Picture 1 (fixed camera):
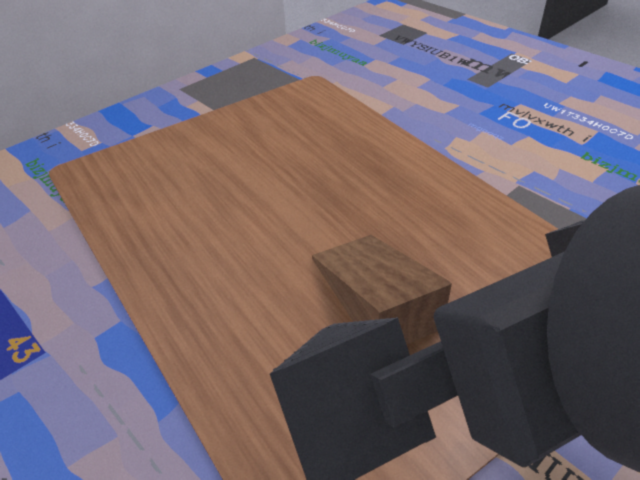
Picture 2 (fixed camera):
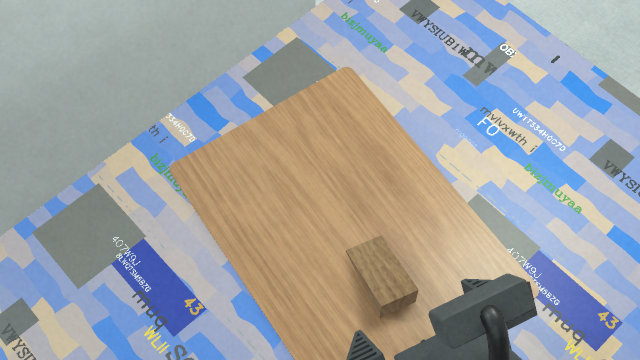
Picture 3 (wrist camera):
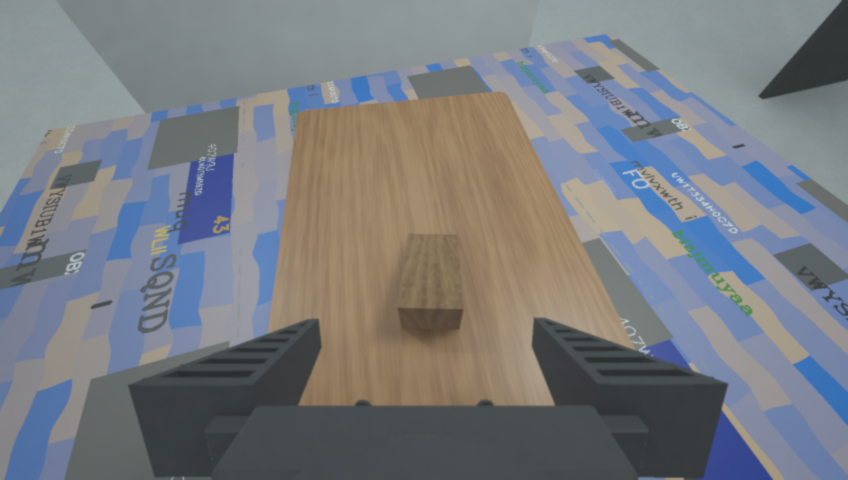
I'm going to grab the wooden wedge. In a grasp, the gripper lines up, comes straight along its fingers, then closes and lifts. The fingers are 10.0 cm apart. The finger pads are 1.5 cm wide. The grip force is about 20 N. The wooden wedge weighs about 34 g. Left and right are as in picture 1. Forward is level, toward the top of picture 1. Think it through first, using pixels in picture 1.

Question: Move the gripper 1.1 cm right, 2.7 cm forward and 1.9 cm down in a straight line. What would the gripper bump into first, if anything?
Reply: Path of the gripper's tip: (452, 293) to (462, 276)
Height above the table: 6.2 cm to 4.4 cm
Nothing is in the way.
Answer: Nothing
